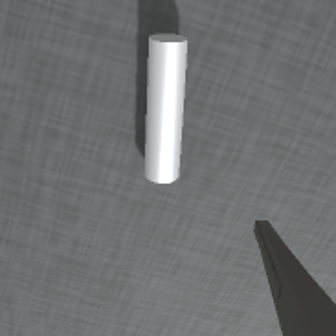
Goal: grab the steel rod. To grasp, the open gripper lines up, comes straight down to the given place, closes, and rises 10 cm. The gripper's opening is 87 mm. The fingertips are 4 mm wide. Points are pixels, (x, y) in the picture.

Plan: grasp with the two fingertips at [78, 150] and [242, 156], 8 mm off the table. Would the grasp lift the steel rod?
Yes
